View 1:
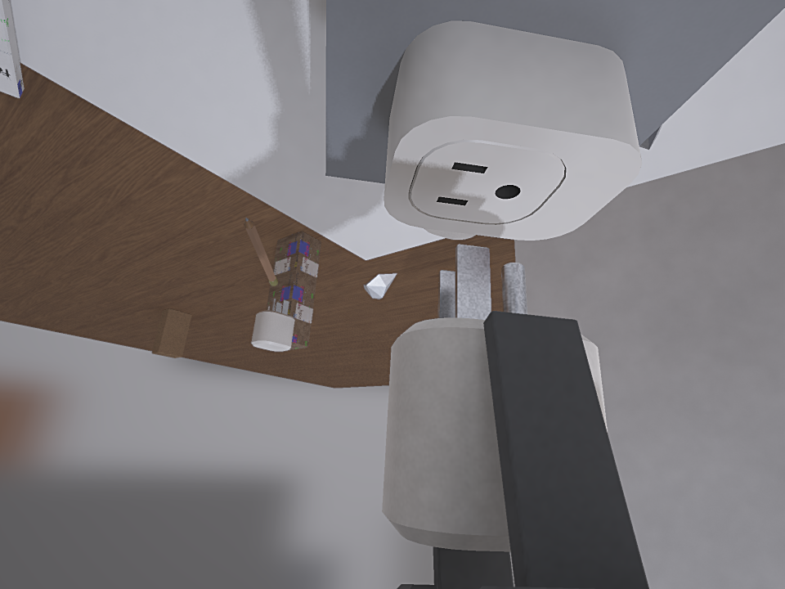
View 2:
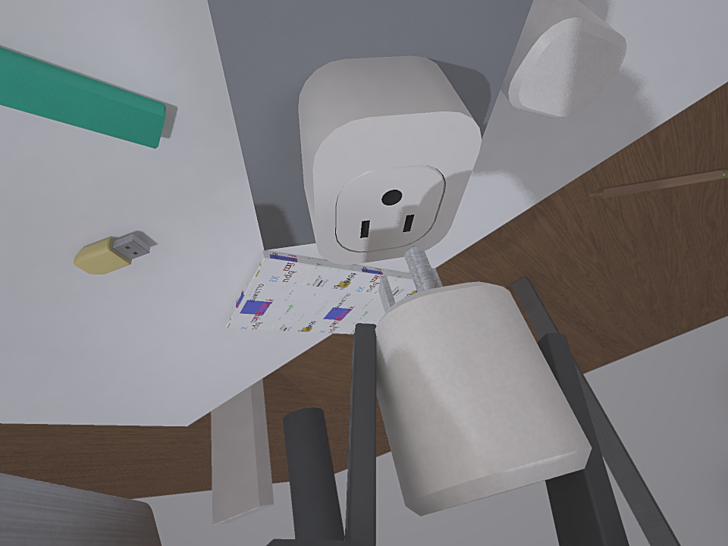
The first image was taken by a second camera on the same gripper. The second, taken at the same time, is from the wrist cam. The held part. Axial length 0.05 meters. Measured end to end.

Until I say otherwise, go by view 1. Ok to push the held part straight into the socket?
Yes. It's lined up and straight, so guide it straight in.

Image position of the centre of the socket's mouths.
(482, 188)

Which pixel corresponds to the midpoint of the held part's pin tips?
(486, 263)

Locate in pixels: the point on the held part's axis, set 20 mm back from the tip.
(488, 358)

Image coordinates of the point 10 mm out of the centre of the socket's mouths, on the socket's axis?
(483, 228)

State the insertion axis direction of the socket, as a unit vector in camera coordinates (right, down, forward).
[0.05, -0.94, 0.35]

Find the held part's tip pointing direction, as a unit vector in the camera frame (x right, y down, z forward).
[0.06, -0.94, 0.34]

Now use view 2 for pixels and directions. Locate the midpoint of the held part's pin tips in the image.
(409, 266)

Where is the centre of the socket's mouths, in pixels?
(389, 213)

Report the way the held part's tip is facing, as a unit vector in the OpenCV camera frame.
[-0.23, -0.81, 0.54]

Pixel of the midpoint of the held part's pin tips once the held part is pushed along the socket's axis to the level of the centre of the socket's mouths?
(389, 212)

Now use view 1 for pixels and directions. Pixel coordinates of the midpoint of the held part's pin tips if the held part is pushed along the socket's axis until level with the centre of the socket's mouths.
(484, 189)
